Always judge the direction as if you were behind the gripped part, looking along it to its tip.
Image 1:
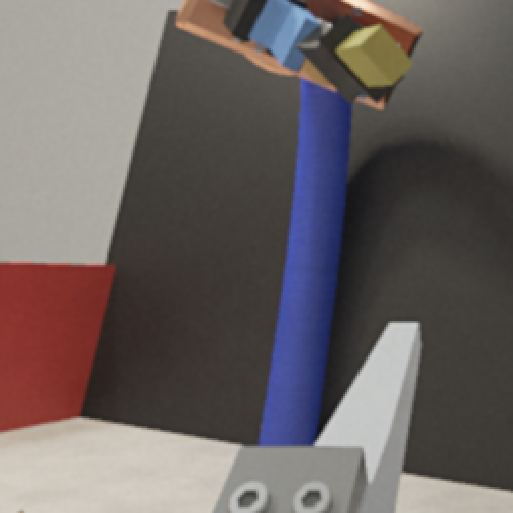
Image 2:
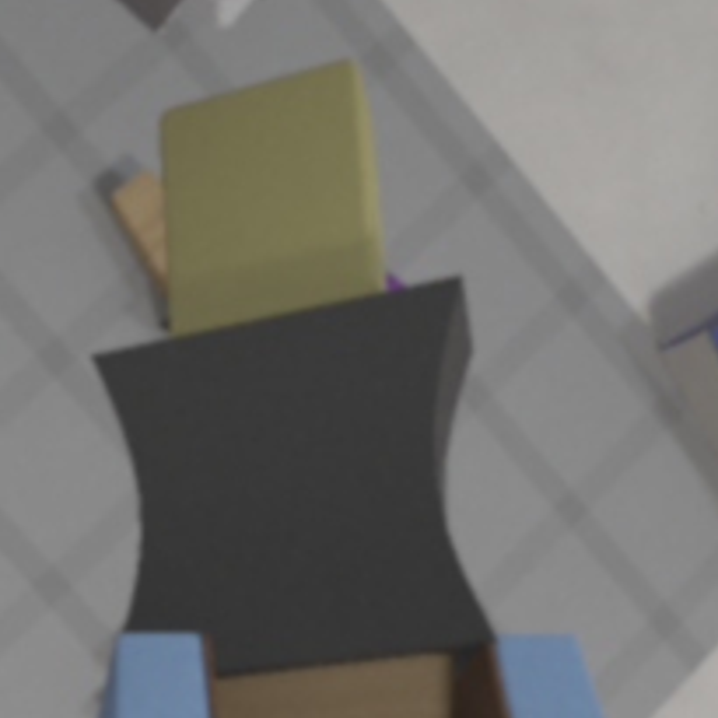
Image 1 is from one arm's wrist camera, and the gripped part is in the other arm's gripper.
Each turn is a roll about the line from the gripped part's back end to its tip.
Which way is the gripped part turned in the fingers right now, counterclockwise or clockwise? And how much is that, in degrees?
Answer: 24° counterclockwise
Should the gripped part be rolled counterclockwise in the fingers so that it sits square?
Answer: No
